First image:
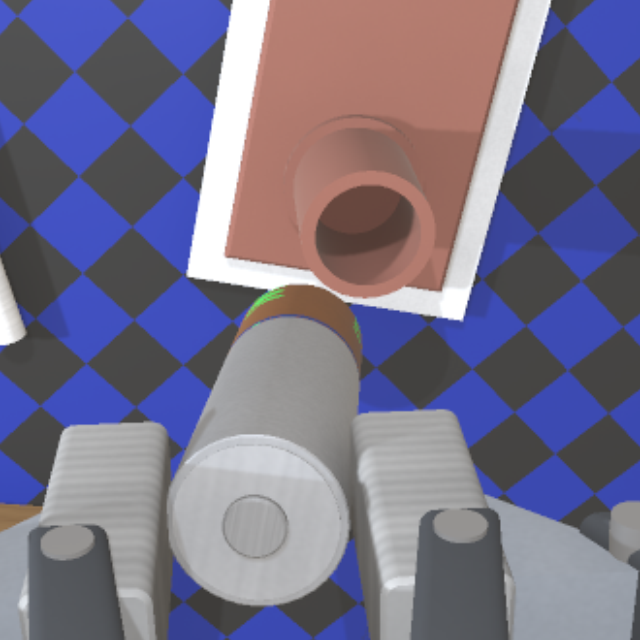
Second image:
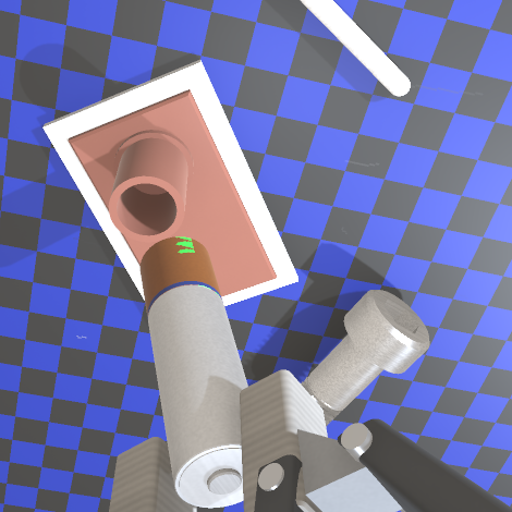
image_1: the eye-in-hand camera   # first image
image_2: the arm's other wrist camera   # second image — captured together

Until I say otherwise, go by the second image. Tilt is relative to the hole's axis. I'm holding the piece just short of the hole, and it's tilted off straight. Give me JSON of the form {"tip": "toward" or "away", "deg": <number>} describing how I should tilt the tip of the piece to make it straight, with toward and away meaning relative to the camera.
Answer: {"tip": "away", "deg": 2}
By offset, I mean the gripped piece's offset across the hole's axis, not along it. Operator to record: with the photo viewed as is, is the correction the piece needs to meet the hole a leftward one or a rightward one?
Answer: Leftward
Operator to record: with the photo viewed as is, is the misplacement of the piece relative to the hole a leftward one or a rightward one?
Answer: Rightward
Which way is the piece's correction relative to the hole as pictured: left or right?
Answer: Left
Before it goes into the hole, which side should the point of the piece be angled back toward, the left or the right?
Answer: It should be angled back toward the right.
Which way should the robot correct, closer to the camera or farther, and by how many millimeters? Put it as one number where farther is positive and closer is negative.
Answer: +10.3 mm
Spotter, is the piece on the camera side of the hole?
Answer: Yes
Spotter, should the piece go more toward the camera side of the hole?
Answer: No
